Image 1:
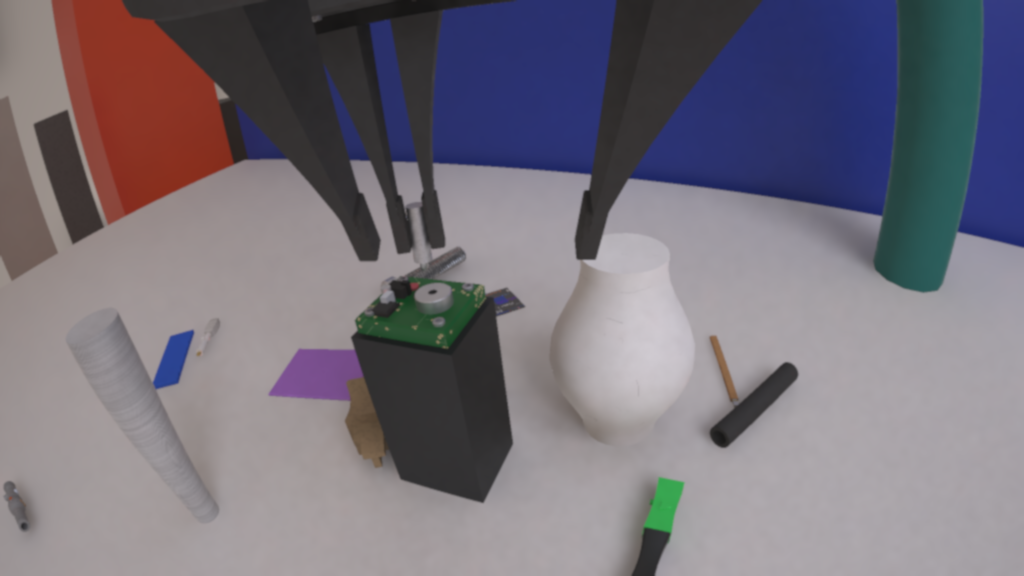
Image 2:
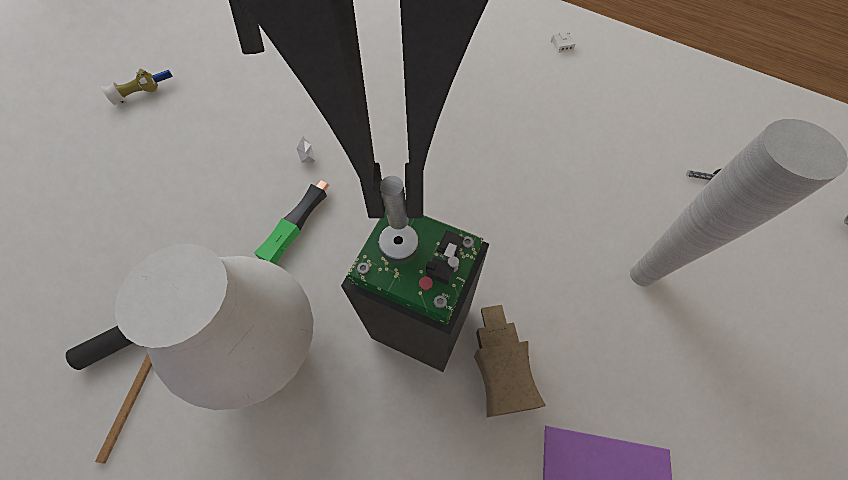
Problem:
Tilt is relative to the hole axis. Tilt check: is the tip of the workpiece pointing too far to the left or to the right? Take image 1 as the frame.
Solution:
left
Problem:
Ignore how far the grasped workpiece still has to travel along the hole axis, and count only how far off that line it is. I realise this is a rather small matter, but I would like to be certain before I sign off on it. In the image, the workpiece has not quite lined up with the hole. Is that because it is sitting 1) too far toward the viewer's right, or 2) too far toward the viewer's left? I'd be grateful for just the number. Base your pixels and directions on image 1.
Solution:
2
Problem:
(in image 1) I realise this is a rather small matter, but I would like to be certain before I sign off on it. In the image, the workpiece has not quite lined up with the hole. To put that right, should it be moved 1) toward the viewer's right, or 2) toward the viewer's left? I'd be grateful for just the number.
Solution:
1
